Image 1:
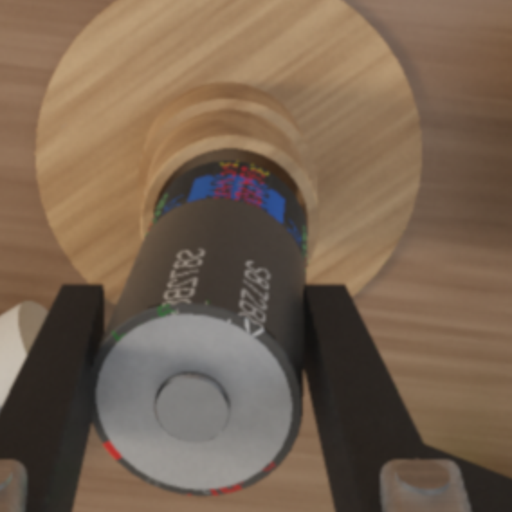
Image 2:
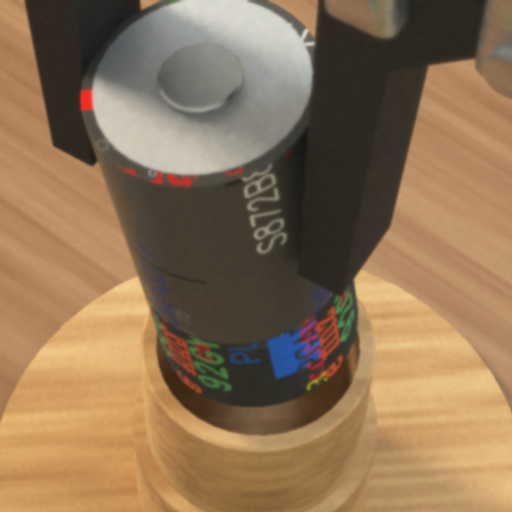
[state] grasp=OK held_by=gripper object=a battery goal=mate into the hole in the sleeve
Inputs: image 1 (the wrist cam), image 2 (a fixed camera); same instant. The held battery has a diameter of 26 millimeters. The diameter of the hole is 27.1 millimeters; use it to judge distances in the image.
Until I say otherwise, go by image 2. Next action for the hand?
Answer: Tilt the battery's tail end 8.0° right, pivoting on its leading end. Then slide it straight in.
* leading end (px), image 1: (229, 232)
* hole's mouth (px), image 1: (230, 224)
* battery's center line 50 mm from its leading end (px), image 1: (193, 404)
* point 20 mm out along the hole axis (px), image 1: (233, 265)
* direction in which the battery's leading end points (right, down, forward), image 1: [0.11, -0.24, 0.96]
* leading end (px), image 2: (259, 319)
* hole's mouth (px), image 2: (258, 344)
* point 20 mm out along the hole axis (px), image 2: (261, 262)
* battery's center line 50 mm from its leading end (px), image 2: (201, 83)
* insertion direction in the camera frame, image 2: [-0.03, 0.53, 0.85]
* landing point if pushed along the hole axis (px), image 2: (258, 341)
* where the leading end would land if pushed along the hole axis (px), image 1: (229, 222)

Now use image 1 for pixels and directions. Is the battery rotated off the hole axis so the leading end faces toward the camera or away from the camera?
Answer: toward
